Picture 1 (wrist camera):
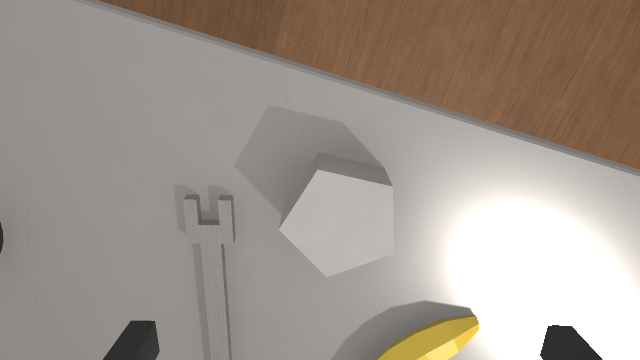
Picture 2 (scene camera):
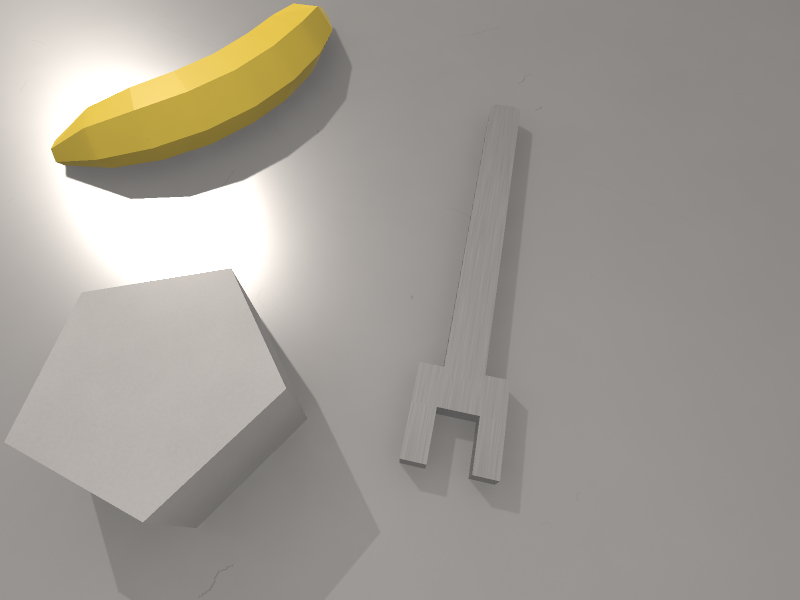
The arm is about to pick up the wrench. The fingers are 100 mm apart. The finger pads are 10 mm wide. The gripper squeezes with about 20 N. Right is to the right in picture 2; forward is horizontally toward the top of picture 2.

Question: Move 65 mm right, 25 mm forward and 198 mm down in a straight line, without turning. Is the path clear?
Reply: No
